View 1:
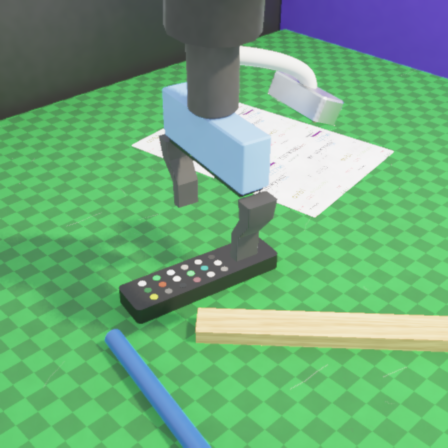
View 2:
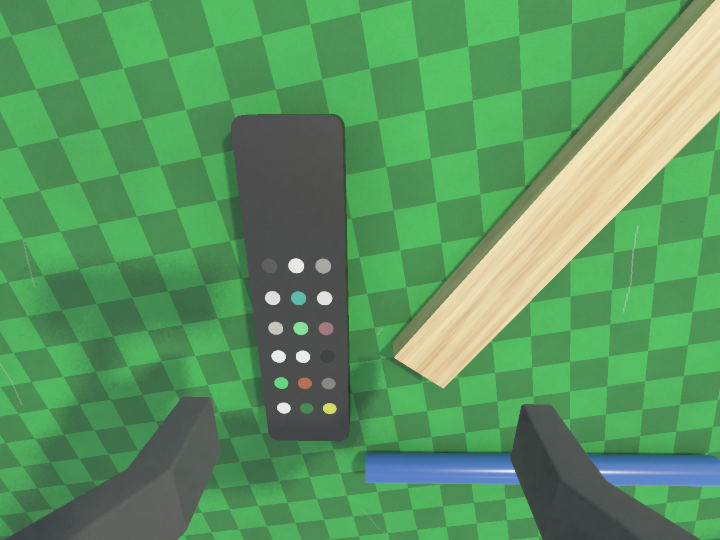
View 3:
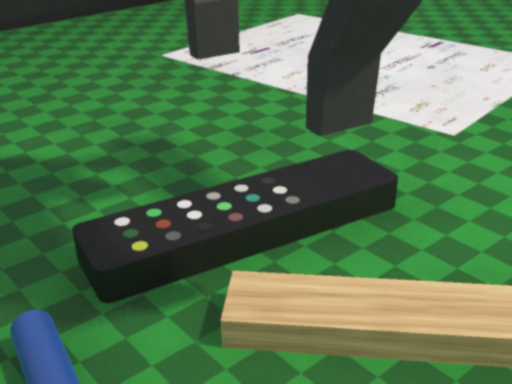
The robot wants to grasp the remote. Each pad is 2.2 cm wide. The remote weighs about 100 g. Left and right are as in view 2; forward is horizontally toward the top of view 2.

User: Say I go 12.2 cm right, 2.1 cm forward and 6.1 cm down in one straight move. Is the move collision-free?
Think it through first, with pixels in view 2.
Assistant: Path of the gripper's tip: [364, 429] to [657, 286]
Height above the table: 8.8 cm to 2.7 cm
Nothing is in the way.
Answer: Yes.
